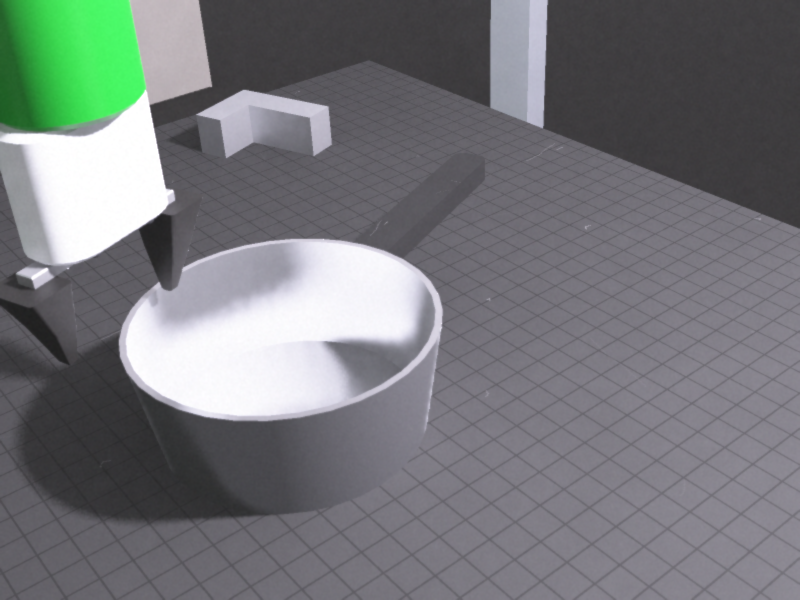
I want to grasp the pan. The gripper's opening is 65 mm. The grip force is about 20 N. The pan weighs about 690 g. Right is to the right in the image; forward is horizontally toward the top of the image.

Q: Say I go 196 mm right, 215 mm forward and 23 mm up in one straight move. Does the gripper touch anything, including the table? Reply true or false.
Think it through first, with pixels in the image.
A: Path of the gripper's tip: (122, 322) to (492, 95)
Height above the table: 70 mm to 93 mm
Nothing is in the way.
Answer: false
